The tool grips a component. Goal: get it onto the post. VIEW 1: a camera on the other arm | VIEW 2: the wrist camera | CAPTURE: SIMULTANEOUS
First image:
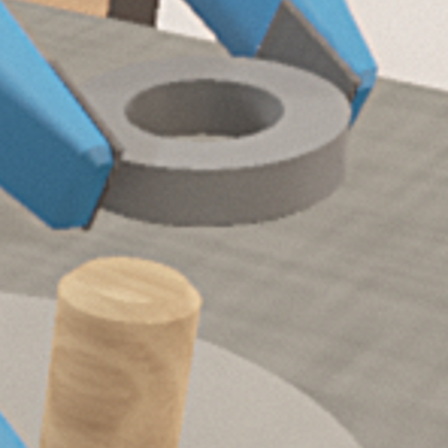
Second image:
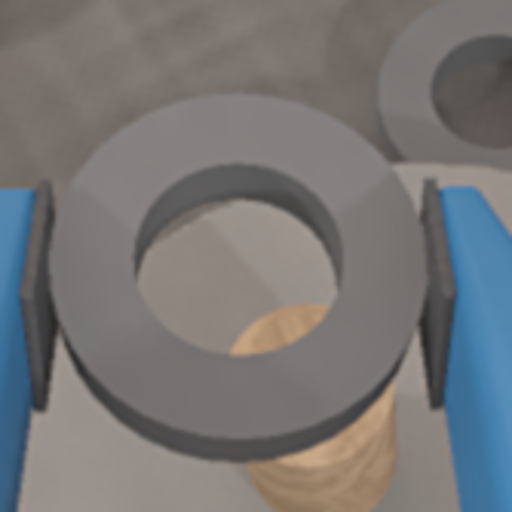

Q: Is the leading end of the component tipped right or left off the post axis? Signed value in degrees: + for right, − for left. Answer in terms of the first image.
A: 6
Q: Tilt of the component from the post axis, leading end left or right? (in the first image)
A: right
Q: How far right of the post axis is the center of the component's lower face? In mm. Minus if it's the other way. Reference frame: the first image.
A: 7
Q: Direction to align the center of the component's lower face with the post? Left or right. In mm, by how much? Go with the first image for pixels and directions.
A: left, 7 mm
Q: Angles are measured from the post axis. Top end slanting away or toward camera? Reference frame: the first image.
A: toward
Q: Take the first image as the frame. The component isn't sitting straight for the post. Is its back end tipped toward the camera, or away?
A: Toward
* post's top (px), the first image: (131, 279)
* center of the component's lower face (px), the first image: (201, 167)
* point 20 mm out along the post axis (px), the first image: (151, 133)
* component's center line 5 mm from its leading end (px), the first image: (202, 130)
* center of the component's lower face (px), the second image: (237, 288)
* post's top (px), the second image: (306, 377)
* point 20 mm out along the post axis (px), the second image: (292, 306)
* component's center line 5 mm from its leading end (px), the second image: (238, 268)
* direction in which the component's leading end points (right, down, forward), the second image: [-0.03, 0.45, 0.89]
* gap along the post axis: 16 mm
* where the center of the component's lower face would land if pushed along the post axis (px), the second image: (253, 346)
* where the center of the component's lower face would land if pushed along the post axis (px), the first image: (183, 283)
